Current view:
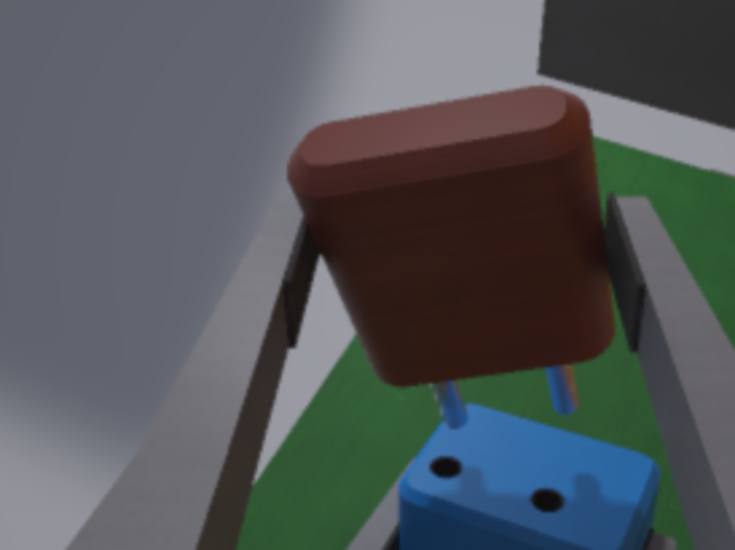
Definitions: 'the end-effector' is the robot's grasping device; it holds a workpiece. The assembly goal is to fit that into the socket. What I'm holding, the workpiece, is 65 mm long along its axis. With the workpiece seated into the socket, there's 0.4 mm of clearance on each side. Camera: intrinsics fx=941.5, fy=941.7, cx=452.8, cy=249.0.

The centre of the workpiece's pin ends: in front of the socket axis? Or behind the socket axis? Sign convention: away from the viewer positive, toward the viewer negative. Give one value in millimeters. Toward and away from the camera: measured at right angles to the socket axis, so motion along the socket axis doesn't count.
5
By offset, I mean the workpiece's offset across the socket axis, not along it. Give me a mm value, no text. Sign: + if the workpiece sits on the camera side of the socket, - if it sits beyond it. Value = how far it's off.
-5
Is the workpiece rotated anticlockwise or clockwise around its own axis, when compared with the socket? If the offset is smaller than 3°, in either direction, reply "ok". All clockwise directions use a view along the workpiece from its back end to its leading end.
Anticlockwise
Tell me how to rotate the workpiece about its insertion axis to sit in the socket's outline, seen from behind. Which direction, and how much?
Clockwise, 25 degrees
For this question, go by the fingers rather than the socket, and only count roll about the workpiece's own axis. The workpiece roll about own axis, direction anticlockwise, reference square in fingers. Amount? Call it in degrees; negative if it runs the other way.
2
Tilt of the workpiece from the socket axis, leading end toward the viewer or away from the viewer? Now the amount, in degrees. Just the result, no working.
Away, 19°
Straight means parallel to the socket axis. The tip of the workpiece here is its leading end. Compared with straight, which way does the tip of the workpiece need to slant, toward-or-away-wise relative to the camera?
Toward the camera
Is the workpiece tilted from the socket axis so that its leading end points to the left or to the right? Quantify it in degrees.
Right, 10°
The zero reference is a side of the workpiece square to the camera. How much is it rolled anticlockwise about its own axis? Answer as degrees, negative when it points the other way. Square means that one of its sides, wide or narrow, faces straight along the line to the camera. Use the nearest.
-9
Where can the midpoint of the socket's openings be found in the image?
(495, 483)
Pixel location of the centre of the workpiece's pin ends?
(511, 412)
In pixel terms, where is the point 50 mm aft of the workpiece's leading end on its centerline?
(454, 208)
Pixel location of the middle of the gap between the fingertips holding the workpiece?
(462, 220)
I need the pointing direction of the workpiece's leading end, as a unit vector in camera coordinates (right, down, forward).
[0.20, 0.67, 0.72]
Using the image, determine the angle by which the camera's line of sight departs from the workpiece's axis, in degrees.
34°
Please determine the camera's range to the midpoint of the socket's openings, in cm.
16.8 cm
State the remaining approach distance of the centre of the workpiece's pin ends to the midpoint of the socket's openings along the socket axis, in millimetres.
12 mm
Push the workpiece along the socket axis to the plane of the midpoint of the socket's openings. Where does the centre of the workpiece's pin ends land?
(508, 466)
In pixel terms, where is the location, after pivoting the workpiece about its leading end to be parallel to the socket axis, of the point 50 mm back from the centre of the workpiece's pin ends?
(525, 140)
